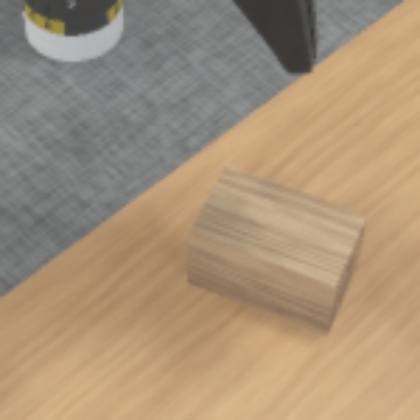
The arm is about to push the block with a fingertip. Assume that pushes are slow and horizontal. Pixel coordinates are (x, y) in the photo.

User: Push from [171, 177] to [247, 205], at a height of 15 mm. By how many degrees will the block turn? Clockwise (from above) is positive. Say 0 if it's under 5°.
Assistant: 8

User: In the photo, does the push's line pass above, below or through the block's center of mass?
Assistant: Above it

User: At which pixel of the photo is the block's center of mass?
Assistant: [276, 249]
